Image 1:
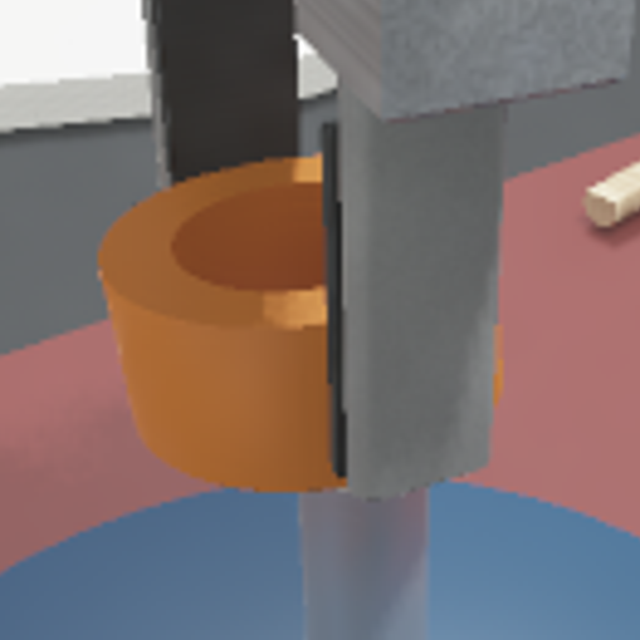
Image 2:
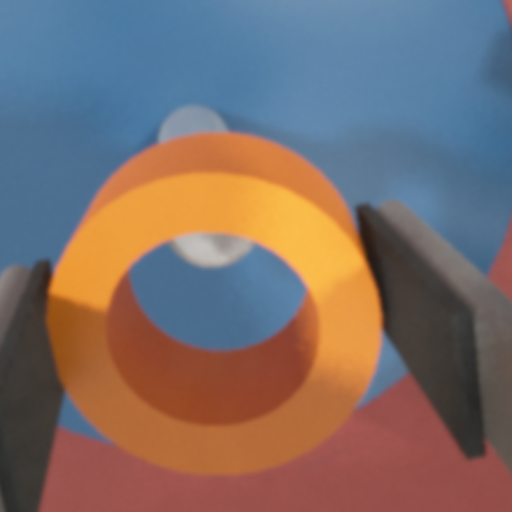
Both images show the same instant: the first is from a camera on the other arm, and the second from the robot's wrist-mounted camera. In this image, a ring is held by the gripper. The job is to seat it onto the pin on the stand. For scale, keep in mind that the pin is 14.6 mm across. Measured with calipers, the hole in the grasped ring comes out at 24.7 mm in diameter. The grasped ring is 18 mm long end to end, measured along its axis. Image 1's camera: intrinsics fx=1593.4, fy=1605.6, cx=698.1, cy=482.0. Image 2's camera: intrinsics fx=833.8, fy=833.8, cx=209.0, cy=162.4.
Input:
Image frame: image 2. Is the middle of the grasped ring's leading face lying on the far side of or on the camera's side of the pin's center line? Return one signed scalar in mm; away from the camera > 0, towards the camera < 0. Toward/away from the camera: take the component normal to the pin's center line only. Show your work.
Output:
Image 2: leading end at (218, 268), pin at (213, 221)
Image 1: leading end at (322, 390), pin at (362, 444)
Let g be the gap along the axis, d the offset away from image 2's camera, and s the offset to the right in image 2
s ≈ -0.8 mm
In image 2 it looks 6.4 mm out along the axis: 0.3 g + 0.95 d + 0.01 s = 6.4
In image 1 it looks 5.8 mm out along the axis: 0.78 g - 0.29 d - 0.55 s = 5.8
Solving: g = 8.4 mm, d = 4.1 mm
Answer: +4.1

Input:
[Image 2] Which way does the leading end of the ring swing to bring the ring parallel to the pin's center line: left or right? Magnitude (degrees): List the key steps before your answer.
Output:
Leading end at (218, 268)
10 mm back along its center line: (215, 301)
If it were straight, that would be at (225, 296)
The difference has a component of 10.4 px left
At about 8.07 px/mm, that's 10.4 / 8.07 = 1.3 mm
Its tail end leans asin(1.3 / 10) = 7° that way, so its leading end points right
Answer: left, 7°

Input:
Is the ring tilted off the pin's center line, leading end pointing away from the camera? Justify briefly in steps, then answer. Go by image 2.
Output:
If it were straight, the ring would be seen about 21° from end-on
It's seen about 24° from end-on
Its tail end leans 24 - 21 = 3° away from the camera, so its leading end points towards the camera
Answer: no
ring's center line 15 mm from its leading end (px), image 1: (303, 262)
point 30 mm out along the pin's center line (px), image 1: (356, 204)
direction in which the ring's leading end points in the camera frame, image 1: [-0.01, 0.82, 0.57]
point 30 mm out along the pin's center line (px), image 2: (233, 301)
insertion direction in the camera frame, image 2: [-0.07, -0.22, 0.97]
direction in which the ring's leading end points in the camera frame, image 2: [0.05, -0.28, 0.96]
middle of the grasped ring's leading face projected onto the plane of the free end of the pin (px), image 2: (214, 248)
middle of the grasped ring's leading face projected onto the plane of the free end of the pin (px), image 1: (325, 451)

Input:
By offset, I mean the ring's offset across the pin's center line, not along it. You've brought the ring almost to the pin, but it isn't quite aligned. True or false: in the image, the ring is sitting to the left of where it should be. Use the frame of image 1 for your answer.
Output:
True
